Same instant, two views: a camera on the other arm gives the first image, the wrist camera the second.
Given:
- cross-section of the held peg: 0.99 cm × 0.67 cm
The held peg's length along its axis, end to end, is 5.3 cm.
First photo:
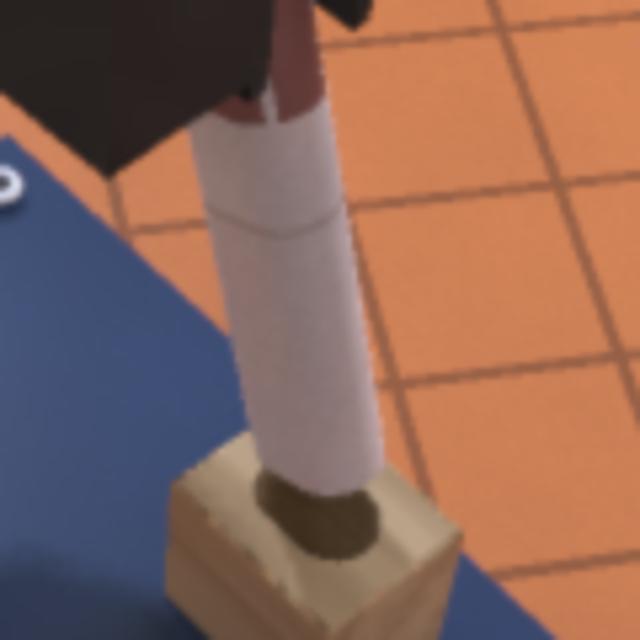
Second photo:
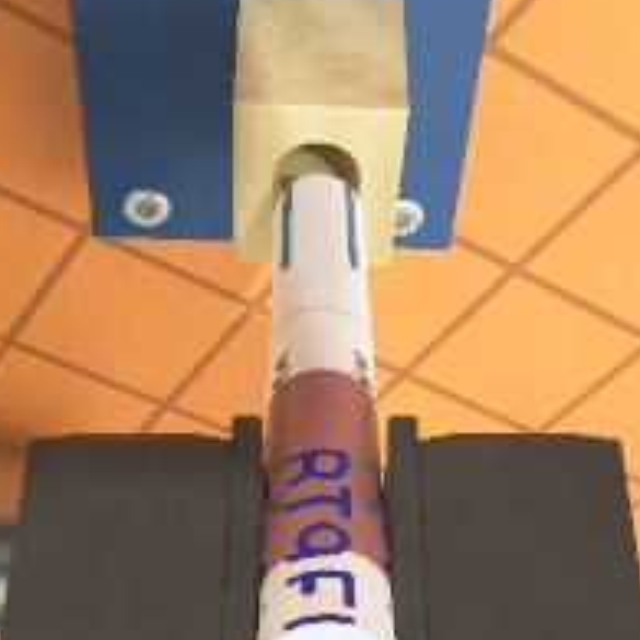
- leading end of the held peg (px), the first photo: [319, 452]
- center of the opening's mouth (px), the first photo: [317, 505]
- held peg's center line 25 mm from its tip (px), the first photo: [263, 146]
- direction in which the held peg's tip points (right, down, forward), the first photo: [0.15, 0.72, 0.68]
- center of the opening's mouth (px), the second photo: [316, 192]
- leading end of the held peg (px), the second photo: [318, 234]
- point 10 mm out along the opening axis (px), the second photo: [315, 282]
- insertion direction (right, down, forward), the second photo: [0.00, -0.82, 0.58]
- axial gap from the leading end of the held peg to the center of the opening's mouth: 5.5 mm
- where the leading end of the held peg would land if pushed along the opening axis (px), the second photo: [318, 186]
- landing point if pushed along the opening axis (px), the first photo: [313, 498]
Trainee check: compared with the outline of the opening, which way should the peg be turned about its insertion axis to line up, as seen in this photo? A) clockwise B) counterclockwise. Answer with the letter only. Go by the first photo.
A
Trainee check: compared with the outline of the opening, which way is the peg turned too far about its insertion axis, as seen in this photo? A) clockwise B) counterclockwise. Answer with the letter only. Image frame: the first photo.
B
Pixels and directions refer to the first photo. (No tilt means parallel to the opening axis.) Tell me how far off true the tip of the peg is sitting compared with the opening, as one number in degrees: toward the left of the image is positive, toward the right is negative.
-14°
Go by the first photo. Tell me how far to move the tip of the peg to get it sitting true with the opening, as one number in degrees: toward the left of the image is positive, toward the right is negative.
14°
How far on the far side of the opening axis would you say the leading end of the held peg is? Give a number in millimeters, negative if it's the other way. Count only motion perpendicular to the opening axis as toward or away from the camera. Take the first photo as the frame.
0.5
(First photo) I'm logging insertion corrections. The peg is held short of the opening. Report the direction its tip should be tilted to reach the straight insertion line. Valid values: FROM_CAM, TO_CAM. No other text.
FROM_CAM
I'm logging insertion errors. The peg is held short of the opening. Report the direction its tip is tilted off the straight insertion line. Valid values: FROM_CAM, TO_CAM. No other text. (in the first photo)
TO_CAM
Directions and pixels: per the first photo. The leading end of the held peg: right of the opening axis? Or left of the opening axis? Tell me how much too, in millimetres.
left, 0.4 mm
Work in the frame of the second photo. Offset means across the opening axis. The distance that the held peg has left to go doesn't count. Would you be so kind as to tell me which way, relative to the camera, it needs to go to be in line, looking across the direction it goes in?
Away from the camera
